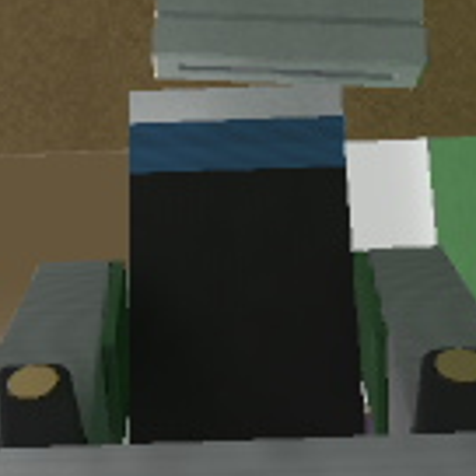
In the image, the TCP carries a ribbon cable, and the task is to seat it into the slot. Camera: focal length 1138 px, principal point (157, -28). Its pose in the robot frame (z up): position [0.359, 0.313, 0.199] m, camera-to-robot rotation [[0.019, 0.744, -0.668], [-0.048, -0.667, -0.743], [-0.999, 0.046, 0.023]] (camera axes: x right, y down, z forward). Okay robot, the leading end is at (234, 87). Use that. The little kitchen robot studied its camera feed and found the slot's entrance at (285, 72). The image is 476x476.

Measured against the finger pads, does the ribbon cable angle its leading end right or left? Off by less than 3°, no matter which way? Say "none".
none
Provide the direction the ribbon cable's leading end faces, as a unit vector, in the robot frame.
[-0.95, 0.32, -0.03]
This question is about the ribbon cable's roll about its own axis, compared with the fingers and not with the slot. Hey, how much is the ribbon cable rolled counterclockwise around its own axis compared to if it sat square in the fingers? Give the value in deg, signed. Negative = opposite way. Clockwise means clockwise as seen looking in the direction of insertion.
2.2
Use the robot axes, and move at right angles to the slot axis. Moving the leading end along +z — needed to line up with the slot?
No
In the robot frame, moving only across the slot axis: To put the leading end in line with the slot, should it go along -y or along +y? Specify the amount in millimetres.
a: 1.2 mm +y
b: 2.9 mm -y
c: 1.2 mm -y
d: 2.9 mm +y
b
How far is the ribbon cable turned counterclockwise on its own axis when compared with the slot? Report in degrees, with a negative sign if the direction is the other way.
4.0
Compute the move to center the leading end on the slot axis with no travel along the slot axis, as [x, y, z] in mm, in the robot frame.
[-0.2, -2.9, -6.3]
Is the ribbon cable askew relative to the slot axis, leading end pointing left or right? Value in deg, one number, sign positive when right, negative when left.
-3.5
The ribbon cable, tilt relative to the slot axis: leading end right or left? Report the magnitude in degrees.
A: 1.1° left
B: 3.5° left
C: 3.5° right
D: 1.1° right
B
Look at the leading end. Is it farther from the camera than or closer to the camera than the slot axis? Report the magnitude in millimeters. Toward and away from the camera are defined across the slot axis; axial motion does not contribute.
3.1 mm closer
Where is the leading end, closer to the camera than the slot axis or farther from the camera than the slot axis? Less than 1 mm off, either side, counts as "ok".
Closer
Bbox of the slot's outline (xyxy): [178, 66, 395, 79]
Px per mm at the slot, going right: 8.2
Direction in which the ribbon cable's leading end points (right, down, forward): [-0.01, -0.92, 0.40]
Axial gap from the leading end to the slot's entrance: 3.3 mm
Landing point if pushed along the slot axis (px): (234, 62)
